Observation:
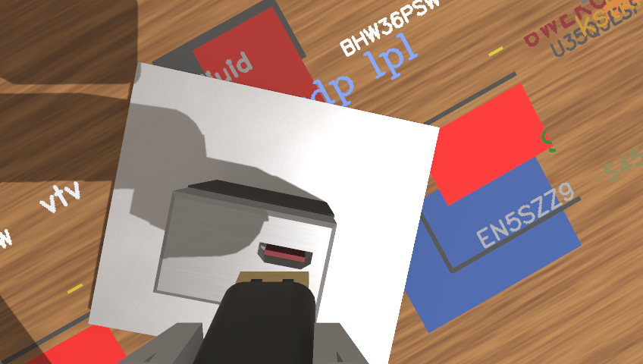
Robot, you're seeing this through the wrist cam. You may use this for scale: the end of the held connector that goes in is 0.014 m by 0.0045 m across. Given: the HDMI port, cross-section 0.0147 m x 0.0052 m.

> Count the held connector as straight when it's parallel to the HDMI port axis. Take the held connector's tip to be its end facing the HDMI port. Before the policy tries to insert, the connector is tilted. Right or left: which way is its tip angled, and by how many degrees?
Right, 3 degrees
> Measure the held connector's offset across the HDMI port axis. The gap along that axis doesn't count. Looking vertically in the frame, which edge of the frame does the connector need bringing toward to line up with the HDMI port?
The bottom edge
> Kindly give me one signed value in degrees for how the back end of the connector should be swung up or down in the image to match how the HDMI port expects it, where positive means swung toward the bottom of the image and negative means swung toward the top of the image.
-11°
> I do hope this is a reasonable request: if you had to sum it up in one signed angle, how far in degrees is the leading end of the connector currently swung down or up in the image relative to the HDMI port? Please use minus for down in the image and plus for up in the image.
+11°
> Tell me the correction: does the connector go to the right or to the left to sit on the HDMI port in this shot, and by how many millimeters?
To the right, 1 millimeter
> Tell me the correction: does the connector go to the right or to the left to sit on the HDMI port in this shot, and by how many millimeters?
To the right, 1 millimeter
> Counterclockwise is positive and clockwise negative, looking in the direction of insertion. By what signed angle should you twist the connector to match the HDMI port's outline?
-12°
